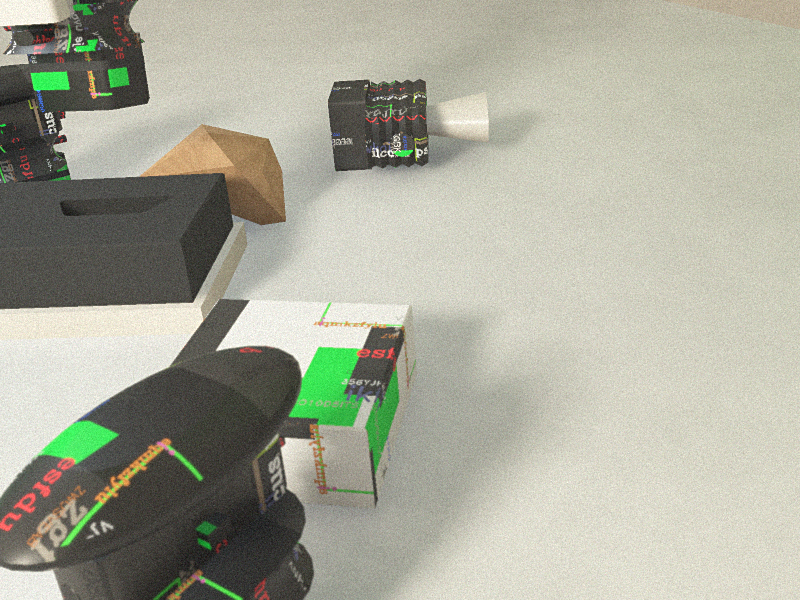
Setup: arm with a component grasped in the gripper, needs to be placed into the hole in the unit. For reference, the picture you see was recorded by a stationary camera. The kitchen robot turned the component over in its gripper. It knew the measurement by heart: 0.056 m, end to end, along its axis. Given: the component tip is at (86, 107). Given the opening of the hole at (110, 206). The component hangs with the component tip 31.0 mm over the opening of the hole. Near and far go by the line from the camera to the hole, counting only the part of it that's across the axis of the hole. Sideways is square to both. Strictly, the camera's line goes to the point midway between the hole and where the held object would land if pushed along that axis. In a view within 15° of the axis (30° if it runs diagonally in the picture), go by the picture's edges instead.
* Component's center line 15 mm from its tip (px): (77, 56)
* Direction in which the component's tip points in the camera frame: [0.06, 0.94, 0.35]
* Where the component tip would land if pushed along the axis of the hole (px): (109, 203)

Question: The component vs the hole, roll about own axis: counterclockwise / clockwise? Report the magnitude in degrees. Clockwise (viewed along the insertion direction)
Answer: 9 deg clockwise

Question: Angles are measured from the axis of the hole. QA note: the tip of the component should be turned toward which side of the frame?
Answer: Right

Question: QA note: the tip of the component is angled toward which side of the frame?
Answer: Left

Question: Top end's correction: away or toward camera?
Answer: toward
